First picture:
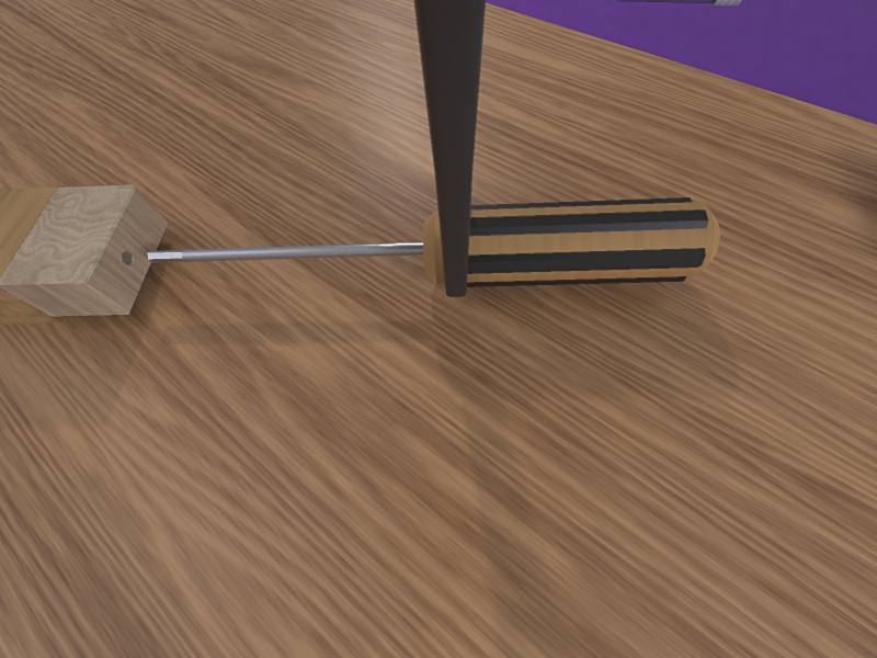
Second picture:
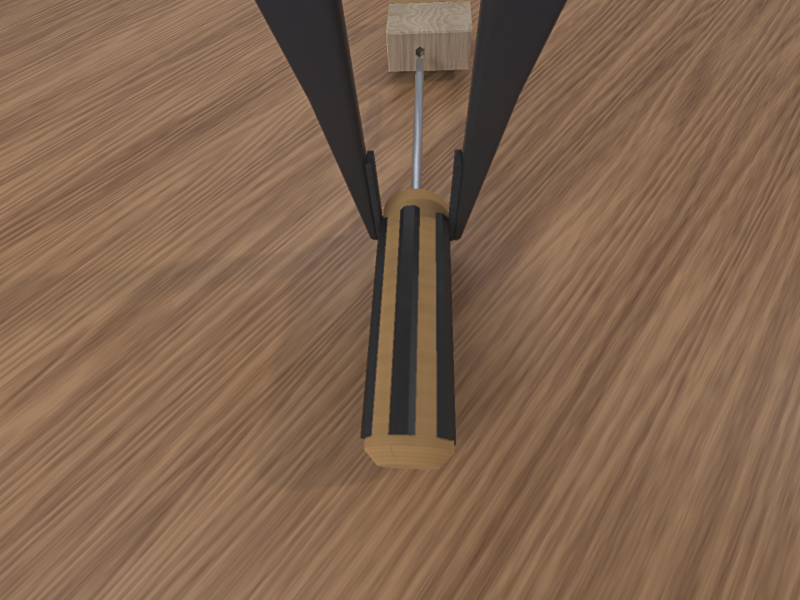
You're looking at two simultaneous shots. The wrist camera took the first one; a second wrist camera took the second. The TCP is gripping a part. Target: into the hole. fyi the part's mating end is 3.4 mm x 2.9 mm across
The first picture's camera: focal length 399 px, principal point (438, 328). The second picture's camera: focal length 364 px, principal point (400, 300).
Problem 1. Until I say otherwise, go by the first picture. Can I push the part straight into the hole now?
Yes. It's lined up and straight, so guide it straight in.
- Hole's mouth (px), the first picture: (128, 258)
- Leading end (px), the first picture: (151, 256)
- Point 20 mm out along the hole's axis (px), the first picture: (197, 256)
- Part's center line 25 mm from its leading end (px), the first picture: (238, 254)
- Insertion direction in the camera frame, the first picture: [-1.00, 0.02, 0.05]
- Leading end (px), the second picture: (419, 61)
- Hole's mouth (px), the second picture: (420, 52)
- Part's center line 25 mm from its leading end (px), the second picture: (418, 99)
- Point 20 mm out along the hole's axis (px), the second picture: (419, 81)
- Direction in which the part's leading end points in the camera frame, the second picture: [0.04, -0.88, 0.47]
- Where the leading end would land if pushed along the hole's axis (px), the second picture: (420, 51)
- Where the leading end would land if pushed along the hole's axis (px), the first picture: (127, 257)
